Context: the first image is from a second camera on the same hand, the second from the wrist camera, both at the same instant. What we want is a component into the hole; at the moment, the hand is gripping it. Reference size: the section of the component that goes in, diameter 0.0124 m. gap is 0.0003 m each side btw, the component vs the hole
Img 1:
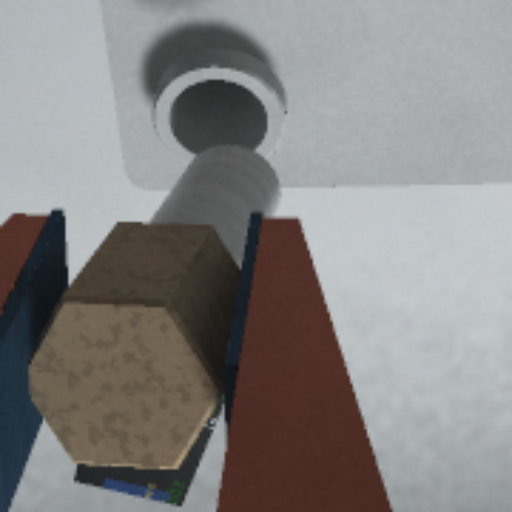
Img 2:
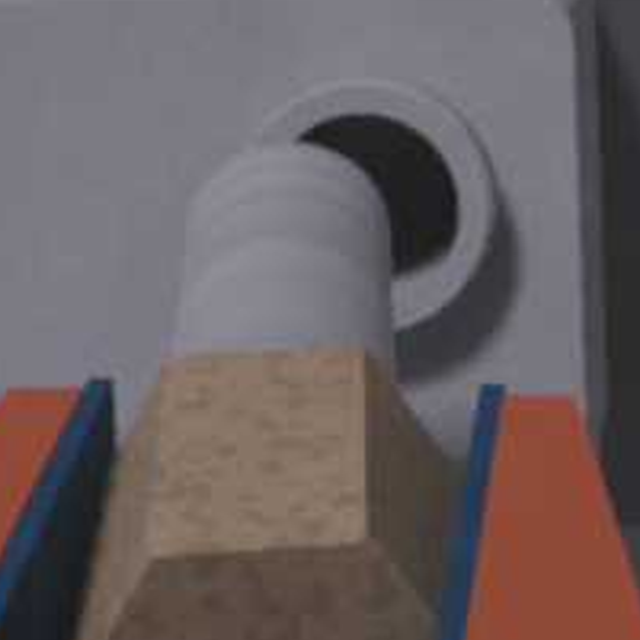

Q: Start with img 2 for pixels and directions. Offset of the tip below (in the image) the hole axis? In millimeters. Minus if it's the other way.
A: -0.8
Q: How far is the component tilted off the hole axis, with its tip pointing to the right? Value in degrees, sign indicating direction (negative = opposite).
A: -7
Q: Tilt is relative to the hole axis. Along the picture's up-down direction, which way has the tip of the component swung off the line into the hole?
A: Upward
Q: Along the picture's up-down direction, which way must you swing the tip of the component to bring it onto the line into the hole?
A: Downward
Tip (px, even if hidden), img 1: (233, 188)
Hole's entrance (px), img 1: (218, 121)
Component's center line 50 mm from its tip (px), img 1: (121, 382)
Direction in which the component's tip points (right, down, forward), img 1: [0.13, -0.26, 0.96]
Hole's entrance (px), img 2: (362, 210)
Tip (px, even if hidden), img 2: (289, 225)
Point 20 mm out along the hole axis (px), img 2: (323, 254)
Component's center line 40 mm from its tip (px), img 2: (274, 572)
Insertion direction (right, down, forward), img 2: [0.01, -0.09, 1.00]
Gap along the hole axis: 13.3 mm
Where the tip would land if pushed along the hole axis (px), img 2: (317, 197)
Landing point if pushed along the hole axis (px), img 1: (241, 126)
